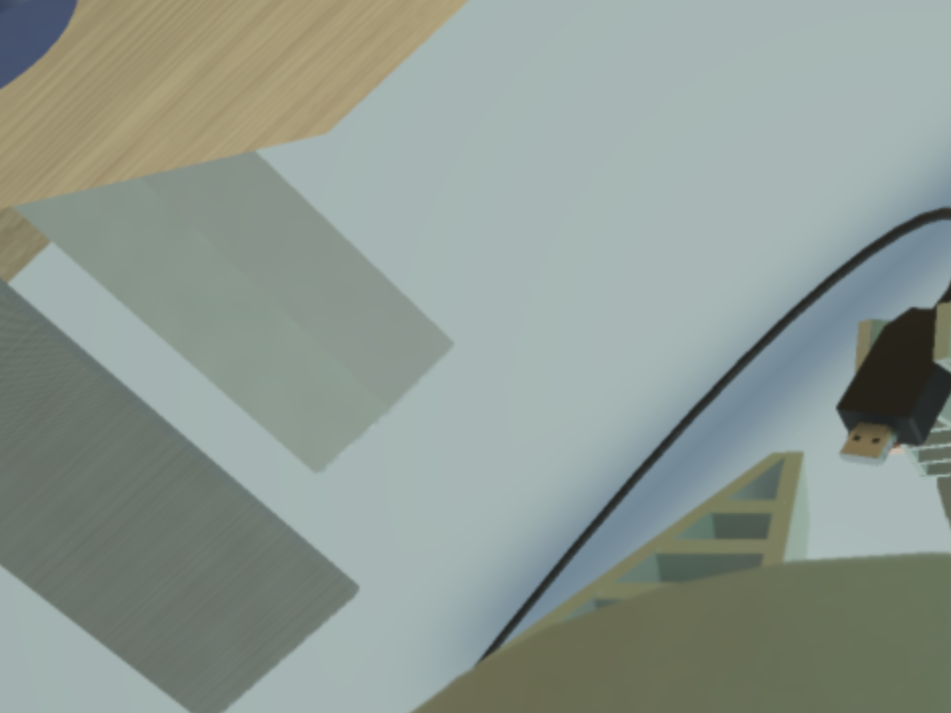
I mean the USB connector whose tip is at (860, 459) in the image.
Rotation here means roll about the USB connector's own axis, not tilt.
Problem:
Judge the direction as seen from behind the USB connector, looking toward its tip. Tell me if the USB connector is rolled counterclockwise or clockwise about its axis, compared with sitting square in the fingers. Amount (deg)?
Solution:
18 degrees counterclockwise
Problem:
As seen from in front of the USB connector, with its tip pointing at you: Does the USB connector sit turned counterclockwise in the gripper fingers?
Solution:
no
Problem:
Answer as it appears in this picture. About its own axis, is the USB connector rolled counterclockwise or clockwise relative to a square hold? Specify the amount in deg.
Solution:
18 degrees clockwise
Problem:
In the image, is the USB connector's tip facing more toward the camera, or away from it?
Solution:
toward
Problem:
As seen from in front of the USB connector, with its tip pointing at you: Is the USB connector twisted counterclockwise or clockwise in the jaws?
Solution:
clockwise
